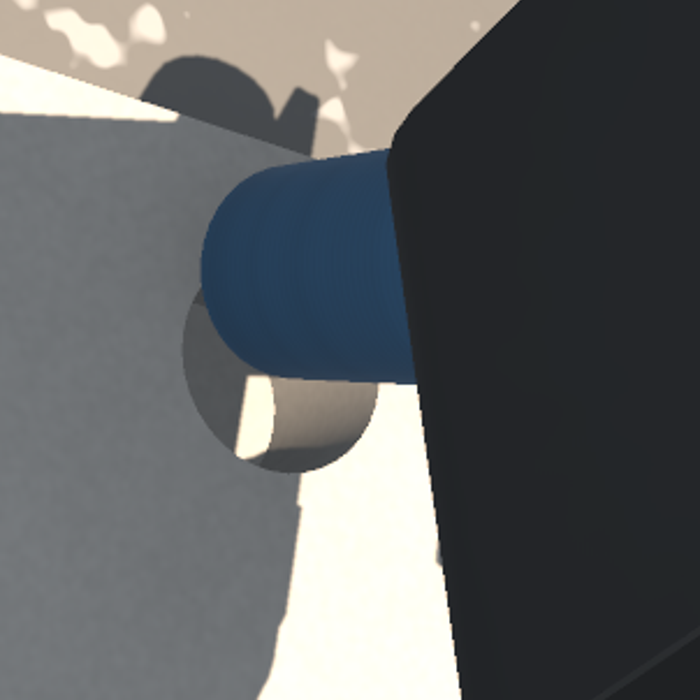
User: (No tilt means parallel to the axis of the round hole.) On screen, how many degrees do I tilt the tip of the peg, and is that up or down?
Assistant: 11°, down
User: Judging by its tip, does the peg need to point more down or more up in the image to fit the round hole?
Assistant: down
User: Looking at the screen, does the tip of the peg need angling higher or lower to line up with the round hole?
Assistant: Lower
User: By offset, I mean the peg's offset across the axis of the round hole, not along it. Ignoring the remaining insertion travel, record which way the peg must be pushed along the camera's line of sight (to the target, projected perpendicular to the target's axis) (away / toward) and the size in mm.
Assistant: Toward, 2.3 mm
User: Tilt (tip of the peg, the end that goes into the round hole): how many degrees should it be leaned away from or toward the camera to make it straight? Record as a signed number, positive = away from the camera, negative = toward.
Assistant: -5°
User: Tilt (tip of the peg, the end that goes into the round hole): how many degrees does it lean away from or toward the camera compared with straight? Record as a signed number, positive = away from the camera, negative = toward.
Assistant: 5°
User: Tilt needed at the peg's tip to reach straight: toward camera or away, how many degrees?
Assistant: Toward, 5°
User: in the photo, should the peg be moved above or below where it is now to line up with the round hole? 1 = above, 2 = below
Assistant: 2
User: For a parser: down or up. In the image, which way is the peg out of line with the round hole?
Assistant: up
